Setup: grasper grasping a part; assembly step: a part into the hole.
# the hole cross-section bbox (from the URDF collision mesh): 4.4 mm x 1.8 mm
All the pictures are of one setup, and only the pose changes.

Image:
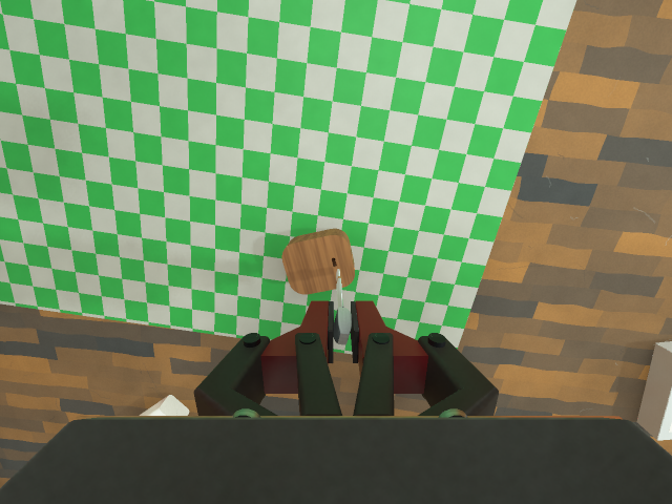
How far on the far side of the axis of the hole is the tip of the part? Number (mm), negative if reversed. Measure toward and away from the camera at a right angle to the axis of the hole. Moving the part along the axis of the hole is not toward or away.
4
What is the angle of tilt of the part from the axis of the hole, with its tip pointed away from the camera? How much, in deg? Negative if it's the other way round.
-10.9
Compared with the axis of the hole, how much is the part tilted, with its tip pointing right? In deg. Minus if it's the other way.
-4.8

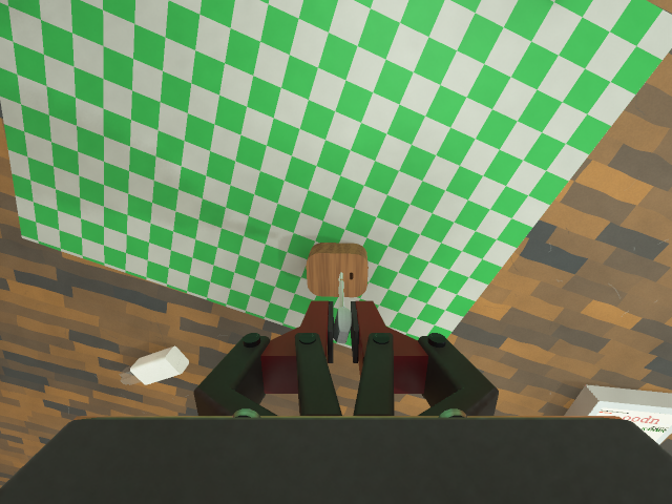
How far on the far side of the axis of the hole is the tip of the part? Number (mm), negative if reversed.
-8
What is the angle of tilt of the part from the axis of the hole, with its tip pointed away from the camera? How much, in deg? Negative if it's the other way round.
0.6
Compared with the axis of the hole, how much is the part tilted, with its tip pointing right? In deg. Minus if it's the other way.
-3.3
